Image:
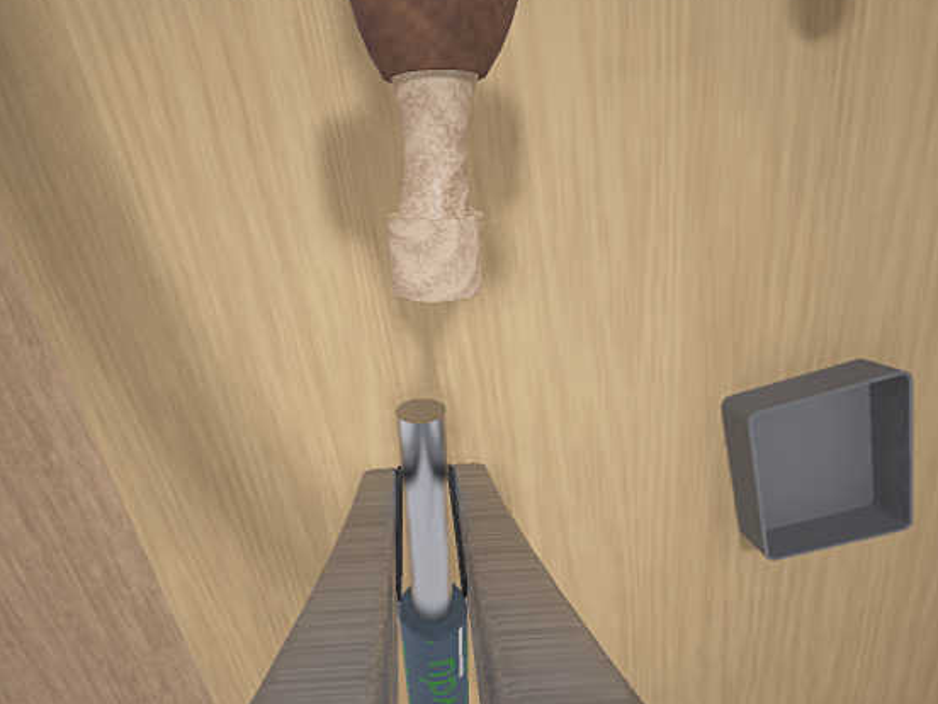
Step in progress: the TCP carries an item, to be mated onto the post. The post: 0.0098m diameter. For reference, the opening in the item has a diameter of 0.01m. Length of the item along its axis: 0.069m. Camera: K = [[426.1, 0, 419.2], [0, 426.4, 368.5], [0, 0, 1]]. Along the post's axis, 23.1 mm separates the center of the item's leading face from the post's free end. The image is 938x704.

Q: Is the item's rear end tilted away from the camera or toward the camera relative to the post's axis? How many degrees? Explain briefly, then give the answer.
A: Leading end at [435, 290]
30 mm back along its center line: [434, 82]
If it were straight, that would be at [427, 84]
The difference has a component of 1.7 px toward the camera
At about 1.46 px/mm, that's 1.7 / 1.46 = 1.2 mm
Its rear end leans asin(1.2 / 30) = 2° that way, so its leading end points away from the camera
Final answer: 2 deg toward
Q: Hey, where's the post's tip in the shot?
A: [420, 410]
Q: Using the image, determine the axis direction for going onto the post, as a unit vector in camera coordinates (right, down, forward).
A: [0.05, 0.91, 0.40]
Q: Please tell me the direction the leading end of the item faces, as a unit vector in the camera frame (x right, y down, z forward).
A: [0.02, 0.90, 0.44]
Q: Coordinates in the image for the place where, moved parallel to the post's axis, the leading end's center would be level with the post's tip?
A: [440, 407]
